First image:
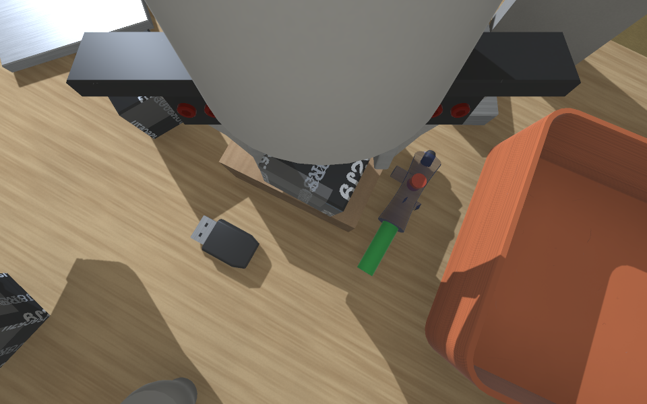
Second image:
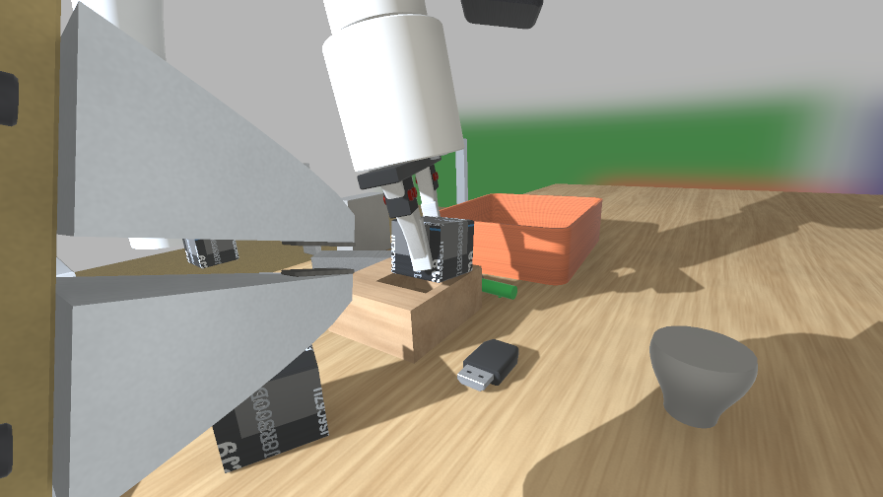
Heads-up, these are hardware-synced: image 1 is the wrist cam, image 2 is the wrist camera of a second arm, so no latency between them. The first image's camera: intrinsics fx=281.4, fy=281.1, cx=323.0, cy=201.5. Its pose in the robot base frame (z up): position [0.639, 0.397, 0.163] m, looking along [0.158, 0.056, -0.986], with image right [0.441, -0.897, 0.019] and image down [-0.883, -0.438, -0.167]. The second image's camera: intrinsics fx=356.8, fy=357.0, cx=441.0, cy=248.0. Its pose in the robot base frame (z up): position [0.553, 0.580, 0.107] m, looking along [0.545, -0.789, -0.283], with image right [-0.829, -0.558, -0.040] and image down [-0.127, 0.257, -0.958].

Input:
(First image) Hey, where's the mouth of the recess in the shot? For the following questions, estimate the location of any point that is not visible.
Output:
[312, 153]
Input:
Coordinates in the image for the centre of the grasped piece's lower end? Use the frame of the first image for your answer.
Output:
[314, 167]
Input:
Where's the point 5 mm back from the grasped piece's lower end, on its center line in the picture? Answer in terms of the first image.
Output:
[315, 165]
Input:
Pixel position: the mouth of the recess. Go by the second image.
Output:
[419, 276]
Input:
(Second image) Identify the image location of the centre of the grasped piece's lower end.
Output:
[432, 272]
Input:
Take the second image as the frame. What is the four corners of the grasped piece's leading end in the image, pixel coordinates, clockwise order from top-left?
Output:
[393, 273], [427, 263], [470, 271], [438, 283]
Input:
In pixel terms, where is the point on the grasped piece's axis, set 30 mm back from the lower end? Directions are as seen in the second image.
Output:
[433, 223]
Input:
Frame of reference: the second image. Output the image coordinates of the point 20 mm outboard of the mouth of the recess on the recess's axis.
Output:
[417, 244]
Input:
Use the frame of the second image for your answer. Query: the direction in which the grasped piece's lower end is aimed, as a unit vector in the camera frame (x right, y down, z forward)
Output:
[-0.03, 0.98, 0.18]
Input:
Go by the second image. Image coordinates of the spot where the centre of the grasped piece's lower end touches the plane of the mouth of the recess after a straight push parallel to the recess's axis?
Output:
[432, 276]
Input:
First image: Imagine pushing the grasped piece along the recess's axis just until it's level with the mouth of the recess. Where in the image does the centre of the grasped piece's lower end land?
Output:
[314, 169]
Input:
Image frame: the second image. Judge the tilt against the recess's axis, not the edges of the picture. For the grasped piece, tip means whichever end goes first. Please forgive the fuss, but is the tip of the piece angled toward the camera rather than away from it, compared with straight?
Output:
Yes
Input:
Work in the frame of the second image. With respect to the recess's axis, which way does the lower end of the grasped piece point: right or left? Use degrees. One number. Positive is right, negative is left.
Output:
-4
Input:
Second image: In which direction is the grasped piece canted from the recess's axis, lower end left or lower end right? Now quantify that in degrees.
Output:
left, 4°
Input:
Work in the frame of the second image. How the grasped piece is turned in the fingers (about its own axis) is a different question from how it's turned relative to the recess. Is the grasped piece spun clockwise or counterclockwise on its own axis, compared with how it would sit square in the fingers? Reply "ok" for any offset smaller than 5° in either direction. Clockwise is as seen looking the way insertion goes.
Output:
clockwise
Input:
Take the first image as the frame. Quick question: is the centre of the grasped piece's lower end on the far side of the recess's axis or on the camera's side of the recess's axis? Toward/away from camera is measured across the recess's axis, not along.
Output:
camera's side
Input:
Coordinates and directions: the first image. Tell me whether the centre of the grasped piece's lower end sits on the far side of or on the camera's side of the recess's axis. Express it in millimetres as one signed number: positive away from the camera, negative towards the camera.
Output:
-8.1
